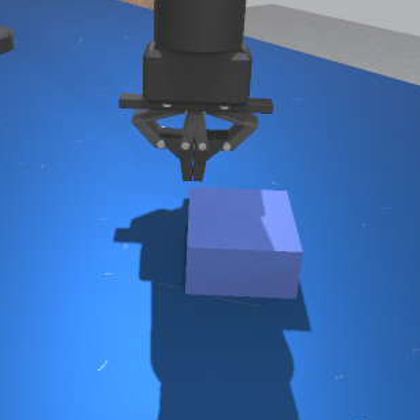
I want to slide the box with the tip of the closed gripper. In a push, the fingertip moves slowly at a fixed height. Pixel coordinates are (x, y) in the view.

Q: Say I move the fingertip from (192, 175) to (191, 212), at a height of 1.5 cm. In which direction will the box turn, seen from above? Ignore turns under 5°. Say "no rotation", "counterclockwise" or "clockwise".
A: counterclockwise
